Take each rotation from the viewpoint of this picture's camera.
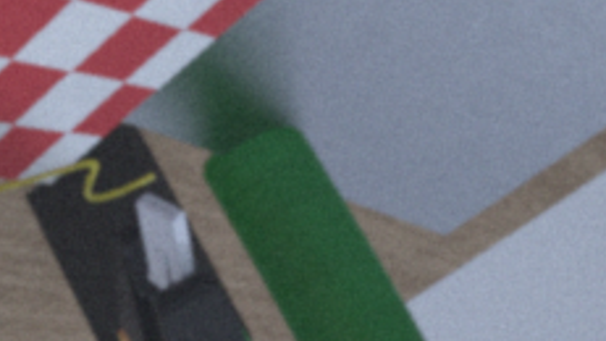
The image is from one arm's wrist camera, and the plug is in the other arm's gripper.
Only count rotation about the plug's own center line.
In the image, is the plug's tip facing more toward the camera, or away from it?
toward
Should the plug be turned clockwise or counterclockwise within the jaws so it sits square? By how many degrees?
clockwise, 21°
